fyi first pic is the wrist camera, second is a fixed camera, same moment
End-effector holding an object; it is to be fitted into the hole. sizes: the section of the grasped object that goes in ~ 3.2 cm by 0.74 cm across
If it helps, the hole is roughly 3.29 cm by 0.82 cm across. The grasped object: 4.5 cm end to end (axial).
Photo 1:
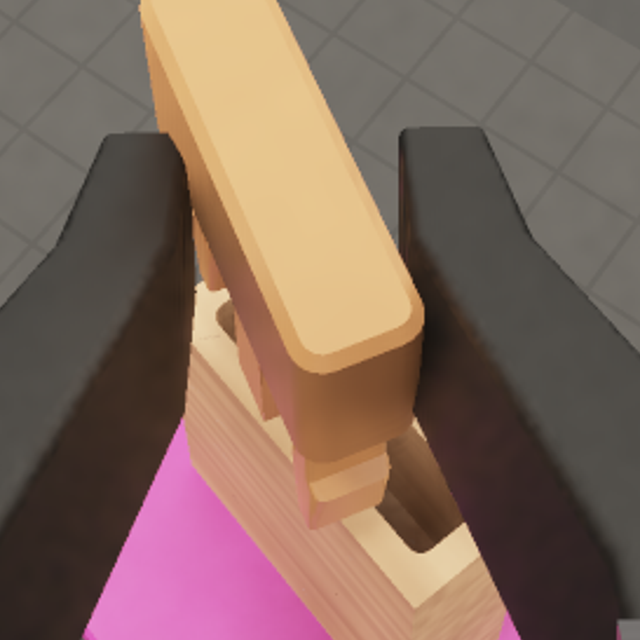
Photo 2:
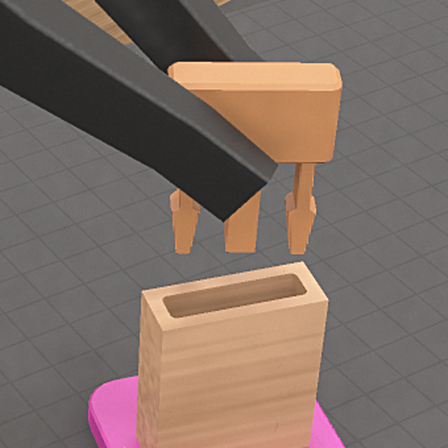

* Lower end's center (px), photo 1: (288, 380)
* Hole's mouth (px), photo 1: (342, 407)
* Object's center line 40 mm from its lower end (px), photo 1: (276, 175)
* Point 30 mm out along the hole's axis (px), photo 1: (344, 277)
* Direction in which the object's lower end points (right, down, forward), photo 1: [0.00, 0.53, 0.85]
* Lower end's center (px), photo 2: (239, 244)
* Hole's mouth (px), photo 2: (234, 295)
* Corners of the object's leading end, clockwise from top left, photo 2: (174, 233), (301, 234), (304, 254), (176, 253)
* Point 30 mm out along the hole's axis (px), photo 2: (244, 186)
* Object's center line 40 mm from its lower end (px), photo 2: (253, 91)
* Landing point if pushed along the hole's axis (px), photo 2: (235, 280)
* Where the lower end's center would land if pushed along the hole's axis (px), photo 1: (290, 421)
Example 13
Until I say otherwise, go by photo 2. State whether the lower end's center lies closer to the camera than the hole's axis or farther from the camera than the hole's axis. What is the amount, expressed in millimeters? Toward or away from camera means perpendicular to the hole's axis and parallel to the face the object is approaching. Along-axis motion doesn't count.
Farther, 5.4 mm
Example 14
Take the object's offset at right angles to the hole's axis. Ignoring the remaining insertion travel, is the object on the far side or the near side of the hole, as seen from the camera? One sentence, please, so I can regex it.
It is on the far side.
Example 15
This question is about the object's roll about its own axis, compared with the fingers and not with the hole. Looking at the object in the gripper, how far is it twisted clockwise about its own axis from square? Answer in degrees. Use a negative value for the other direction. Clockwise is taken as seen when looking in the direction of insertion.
-21
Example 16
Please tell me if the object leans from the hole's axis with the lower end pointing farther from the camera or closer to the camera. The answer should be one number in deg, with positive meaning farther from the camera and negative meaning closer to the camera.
0
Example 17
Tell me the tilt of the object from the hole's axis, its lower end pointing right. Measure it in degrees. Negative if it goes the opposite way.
0
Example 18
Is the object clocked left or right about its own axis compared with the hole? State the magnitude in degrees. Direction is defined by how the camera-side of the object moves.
Left, 17°
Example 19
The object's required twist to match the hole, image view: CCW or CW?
CCW
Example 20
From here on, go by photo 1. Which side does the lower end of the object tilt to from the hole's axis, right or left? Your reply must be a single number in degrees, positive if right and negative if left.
0
